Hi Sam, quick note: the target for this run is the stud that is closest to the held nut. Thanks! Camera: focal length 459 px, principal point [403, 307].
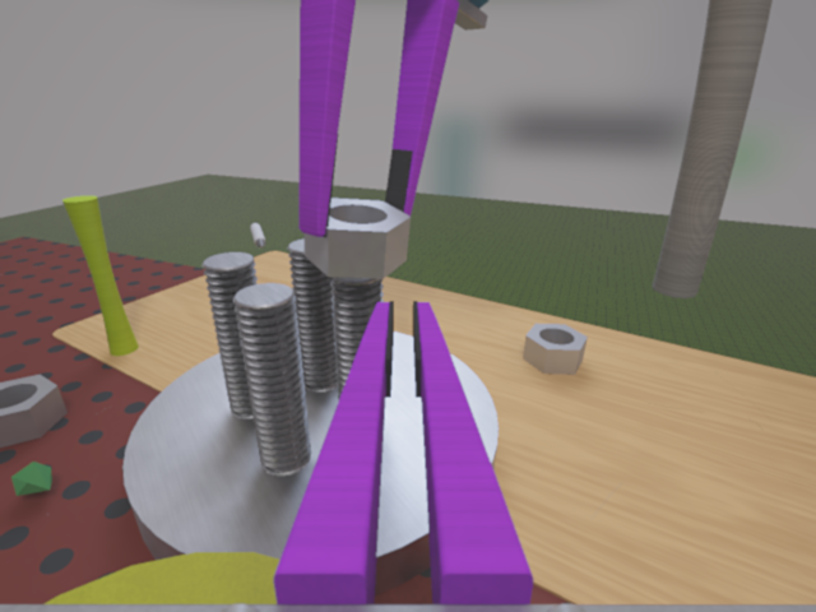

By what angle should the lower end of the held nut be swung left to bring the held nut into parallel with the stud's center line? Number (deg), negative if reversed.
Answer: -4

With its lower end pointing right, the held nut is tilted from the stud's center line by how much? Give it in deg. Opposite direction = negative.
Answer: -4

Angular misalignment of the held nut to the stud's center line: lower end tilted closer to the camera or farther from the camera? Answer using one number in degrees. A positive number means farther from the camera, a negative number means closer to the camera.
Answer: 5

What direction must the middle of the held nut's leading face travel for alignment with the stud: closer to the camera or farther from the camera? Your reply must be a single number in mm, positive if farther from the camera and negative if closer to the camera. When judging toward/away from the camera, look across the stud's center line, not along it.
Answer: 0.0

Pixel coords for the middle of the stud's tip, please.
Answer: [356, 272]

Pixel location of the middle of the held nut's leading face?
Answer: [356, 258]

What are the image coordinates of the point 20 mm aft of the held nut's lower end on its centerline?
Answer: [357, 214]

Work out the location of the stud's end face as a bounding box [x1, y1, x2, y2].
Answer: [332, 263, 380, 281]

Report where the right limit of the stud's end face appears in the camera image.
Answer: [381, 271]

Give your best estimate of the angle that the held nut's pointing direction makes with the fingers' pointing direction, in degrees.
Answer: 15°

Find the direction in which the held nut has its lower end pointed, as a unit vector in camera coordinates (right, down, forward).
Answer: [-0.09, 0.86, 0.50]

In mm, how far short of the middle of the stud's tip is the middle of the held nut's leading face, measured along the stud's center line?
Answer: 6.3 mm

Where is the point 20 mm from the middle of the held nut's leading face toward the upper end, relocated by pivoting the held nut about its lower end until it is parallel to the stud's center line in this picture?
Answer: [354, 213]

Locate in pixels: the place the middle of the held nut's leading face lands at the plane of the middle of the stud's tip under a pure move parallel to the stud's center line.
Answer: [356, 272]
